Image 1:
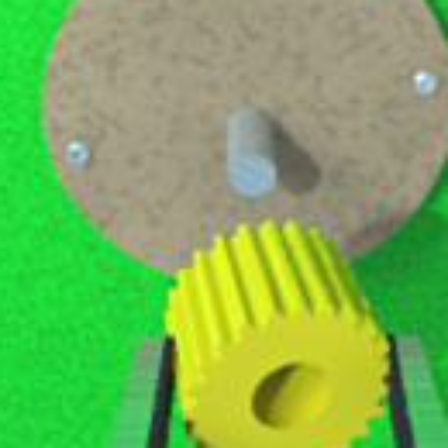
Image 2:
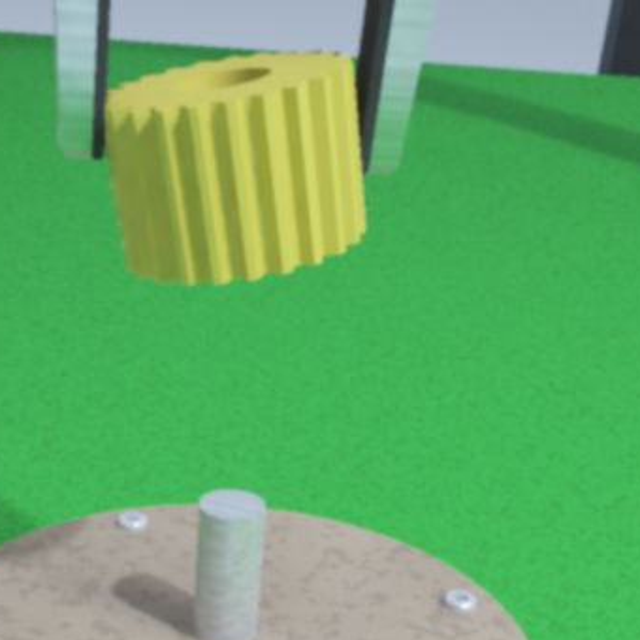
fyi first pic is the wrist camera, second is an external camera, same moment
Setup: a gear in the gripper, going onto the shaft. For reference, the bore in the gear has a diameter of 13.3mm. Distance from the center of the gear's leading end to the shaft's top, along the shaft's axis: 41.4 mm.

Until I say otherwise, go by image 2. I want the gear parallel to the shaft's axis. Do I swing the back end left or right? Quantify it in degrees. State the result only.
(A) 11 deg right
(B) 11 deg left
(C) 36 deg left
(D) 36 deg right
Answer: A
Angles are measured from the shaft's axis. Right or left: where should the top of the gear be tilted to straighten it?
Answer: right
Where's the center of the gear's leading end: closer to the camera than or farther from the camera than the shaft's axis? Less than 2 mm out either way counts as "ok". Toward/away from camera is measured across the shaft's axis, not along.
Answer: ok
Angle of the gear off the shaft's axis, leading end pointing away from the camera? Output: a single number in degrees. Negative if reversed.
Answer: 1
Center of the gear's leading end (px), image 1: [260, 301]
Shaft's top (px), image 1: [252, 175]
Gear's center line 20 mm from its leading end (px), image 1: [287, 384]
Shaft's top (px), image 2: [232, 504]
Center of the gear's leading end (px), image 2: [244, 244]
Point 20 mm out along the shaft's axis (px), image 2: [239, 386]
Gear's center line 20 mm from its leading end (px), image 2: [225, 98]
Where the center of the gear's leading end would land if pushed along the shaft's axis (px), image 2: [228, 503]
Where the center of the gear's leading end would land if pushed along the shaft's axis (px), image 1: [254, 176]
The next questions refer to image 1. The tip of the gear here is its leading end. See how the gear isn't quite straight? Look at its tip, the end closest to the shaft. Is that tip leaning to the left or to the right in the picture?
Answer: Left
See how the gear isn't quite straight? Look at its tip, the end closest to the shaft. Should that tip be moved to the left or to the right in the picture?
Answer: Right
